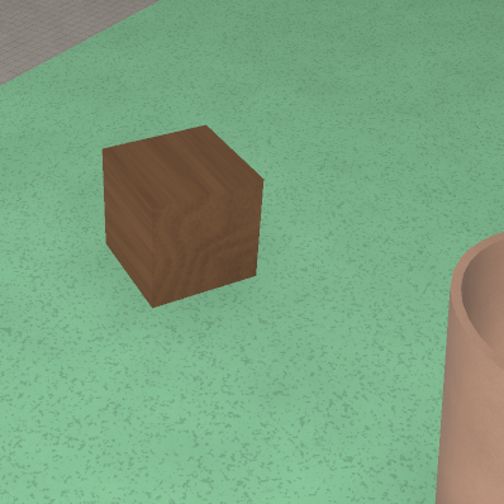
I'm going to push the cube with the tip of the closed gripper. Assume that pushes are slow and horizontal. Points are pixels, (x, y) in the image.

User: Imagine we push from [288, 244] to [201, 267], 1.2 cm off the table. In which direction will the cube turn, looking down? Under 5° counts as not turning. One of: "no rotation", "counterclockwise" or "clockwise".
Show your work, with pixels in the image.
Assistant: In the image, it goes mostly left.
The center of mass is at [180, 213]. Projected to the push's height, it's at [179, 239].
The push's line passes below the center of mass.
Pushing left, below the center of mass, turns it clockwise.
Answer: clockwise
